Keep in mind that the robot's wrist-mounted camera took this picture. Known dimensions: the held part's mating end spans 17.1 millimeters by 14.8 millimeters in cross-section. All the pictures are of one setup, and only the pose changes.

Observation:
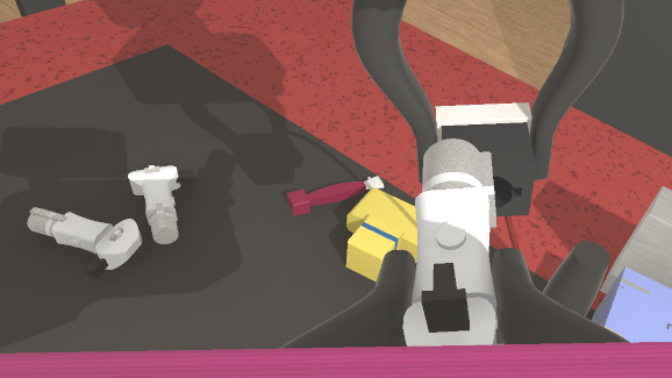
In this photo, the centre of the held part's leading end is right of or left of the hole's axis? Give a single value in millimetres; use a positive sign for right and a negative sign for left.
-9
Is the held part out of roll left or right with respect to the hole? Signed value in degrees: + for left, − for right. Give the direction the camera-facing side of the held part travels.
+4
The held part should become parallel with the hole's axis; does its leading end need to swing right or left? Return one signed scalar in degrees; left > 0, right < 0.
+2
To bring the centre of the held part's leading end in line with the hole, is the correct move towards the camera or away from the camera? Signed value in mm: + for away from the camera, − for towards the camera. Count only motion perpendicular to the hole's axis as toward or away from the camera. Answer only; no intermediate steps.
+26
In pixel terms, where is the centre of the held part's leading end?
x=452, y=159
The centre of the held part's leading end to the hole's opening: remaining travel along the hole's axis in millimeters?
10 mm

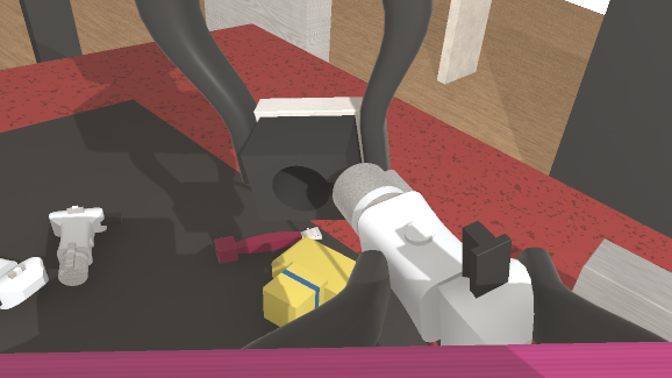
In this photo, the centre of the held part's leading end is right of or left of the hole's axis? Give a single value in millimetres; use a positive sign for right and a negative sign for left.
+14
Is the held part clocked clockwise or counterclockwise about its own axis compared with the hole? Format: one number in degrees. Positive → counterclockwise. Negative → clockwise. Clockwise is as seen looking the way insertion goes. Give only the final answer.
0
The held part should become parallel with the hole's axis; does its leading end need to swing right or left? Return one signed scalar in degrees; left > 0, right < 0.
-30
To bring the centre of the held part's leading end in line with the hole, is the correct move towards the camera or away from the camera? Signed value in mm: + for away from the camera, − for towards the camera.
+10
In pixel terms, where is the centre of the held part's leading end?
x=358, y=187
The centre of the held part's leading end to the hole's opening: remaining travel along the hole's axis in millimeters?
5 mm

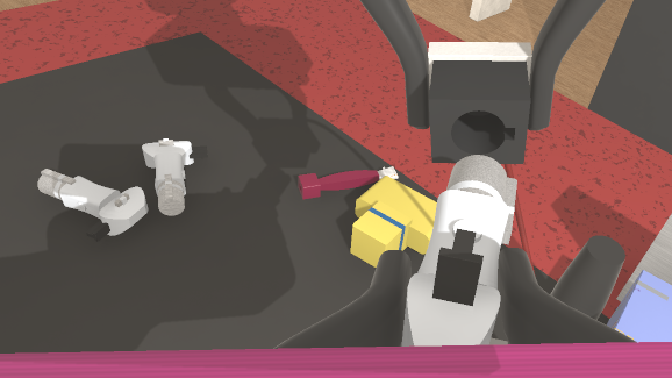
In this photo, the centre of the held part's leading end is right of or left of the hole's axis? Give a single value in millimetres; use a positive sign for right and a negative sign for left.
0
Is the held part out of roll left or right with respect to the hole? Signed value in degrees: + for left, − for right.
-7
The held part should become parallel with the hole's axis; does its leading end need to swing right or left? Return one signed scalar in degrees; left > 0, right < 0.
+7
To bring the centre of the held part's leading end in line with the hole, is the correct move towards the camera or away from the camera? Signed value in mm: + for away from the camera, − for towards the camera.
-3
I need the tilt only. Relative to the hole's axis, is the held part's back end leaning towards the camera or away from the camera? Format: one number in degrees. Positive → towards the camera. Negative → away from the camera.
+7
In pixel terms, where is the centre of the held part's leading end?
x=479, y=177
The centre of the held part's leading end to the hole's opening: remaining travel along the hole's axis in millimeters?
14 mm

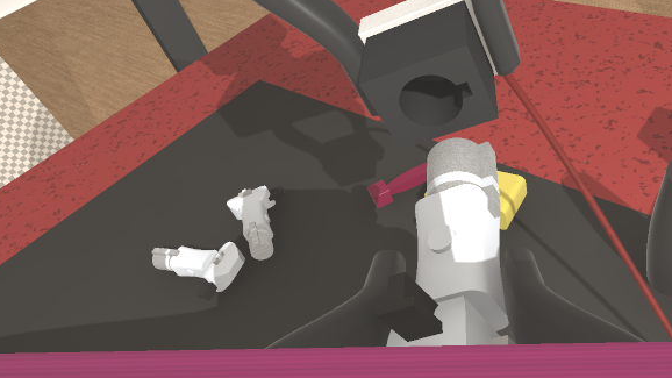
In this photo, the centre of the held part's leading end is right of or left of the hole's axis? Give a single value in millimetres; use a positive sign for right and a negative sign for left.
+6
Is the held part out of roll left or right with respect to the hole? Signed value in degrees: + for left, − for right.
+4
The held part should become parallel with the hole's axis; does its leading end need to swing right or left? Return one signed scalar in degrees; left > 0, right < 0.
0
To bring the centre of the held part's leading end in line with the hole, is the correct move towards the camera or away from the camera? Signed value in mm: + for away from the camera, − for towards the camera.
-15
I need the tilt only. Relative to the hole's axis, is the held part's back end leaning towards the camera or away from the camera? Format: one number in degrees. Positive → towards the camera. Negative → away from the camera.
0
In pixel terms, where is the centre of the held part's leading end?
x=456, y=158
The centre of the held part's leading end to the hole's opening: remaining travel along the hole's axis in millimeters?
4 mm

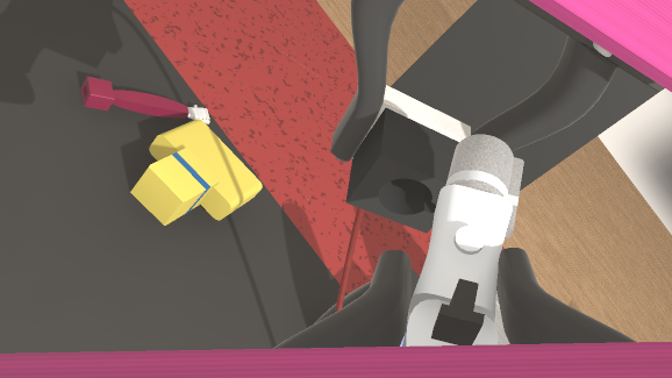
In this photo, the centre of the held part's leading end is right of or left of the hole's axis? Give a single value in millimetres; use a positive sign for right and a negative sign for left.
+21
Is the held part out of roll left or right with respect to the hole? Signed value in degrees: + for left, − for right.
+22
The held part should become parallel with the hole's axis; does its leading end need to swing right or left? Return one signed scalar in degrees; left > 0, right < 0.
+12
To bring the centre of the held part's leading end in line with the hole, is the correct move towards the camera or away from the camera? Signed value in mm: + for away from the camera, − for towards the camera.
+20
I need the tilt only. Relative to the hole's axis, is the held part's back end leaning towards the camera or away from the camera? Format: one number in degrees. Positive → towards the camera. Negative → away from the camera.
-4
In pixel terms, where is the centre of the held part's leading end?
x=484, y=154
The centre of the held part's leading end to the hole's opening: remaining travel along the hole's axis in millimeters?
3 mm

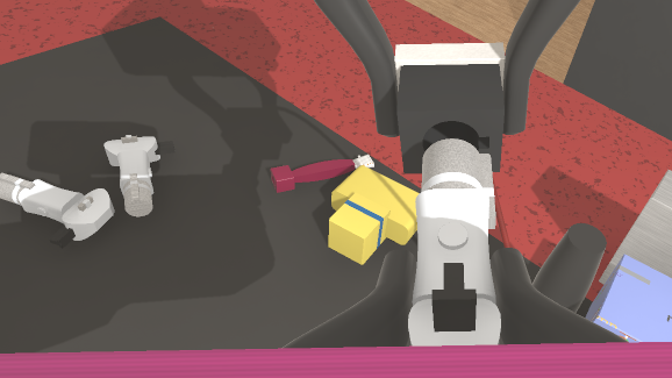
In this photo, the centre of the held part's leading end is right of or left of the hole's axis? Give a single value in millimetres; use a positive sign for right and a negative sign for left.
0
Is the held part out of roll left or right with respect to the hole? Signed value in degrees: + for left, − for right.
0
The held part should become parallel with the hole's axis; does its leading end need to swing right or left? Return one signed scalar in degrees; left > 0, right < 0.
0
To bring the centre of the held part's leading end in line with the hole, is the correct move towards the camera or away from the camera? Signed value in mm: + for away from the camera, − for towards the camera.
0
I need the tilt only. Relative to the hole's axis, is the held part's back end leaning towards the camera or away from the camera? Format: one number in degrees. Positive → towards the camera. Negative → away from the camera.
0
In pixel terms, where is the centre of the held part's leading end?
x=451, y=159
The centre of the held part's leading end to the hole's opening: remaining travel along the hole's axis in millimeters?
6 mm

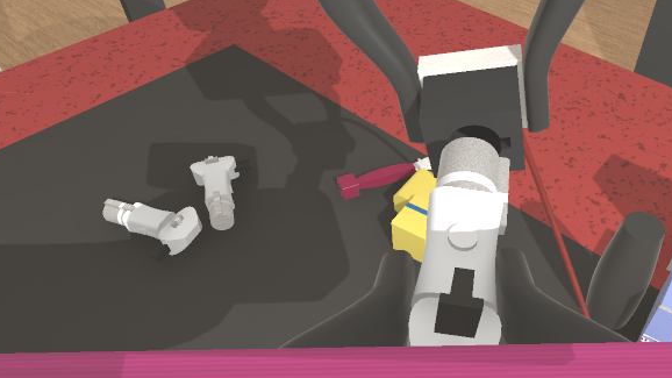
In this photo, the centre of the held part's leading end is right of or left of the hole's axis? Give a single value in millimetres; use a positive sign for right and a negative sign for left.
-1
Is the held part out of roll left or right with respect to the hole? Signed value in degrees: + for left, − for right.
-15
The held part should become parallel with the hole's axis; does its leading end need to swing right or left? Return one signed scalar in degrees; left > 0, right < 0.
+4
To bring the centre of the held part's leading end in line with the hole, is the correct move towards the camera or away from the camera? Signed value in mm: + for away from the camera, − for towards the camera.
+6
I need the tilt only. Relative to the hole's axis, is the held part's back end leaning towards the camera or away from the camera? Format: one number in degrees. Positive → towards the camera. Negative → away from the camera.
-1
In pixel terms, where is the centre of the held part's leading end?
x=470, y=157
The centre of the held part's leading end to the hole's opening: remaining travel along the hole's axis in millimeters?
11 mm

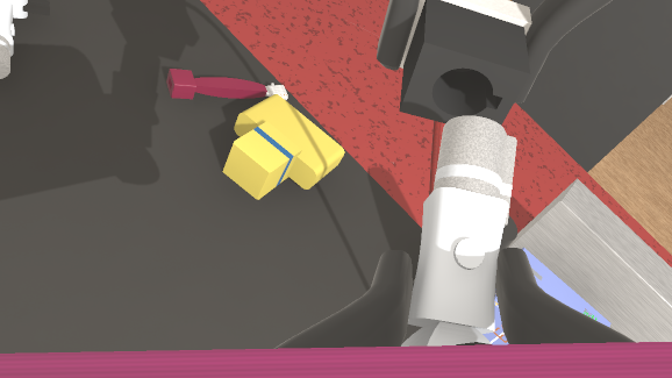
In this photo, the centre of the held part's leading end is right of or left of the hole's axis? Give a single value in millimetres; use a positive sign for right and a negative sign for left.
+3
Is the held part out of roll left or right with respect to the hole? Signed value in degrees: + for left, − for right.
+1
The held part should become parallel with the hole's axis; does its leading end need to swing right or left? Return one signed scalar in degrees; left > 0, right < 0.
+9
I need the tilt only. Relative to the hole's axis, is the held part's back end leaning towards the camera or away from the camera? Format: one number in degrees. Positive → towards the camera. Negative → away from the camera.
-20
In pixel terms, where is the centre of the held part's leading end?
x=475, y=130
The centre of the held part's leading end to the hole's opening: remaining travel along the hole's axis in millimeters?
13 mm
